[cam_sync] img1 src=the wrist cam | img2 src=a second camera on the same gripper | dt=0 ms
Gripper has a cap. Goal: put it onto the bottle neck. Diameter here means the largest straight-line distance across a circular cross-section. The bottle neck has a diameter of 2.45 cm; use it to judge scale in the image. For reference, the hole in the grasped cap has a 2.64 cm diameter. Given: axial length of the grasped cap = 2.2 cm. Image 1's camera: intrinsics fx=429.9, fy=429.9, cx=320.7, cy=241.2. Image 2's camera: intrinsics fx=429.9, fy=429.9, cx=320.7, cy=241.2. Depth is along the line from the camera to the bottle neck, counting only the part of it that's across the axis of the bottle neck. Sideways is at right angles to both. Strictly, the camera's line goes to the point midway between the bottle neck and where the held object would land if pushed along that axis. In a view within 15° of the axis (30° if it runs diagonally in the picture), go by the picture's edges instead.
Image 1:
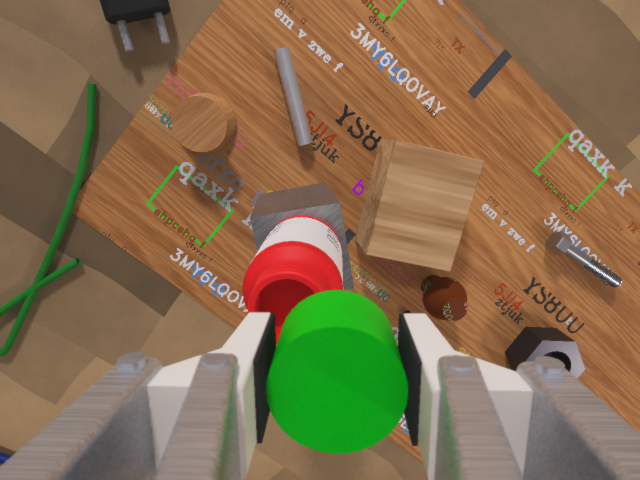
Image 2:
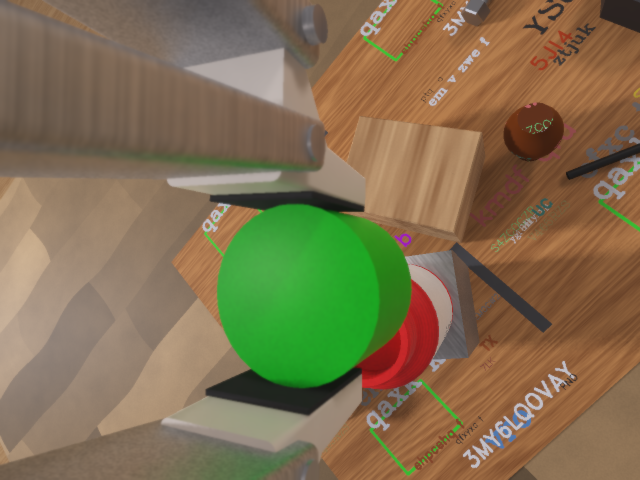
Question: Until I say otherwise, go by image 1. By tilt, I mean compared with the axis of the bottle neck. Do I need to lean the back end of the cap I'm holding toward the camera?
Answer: No.
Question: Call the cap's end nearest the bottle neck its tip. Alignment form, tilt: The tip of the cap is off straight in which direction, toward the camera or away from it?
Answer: The tip is off straight by 2° away from the camera.
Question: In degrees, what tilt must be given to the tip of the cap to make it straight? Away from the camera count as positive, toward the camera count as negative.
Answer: -2°
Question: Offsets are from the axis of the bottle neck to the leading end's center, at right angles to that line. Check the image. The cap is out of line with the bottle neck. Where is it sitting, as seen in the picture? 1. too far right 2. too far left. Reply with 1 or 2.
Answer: 1
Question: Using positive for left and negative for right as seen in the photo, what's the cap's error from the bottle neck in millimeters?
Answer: -15 mm
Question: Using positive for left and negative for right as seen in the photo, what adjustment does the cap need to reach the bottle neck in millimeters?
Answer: +15 mm
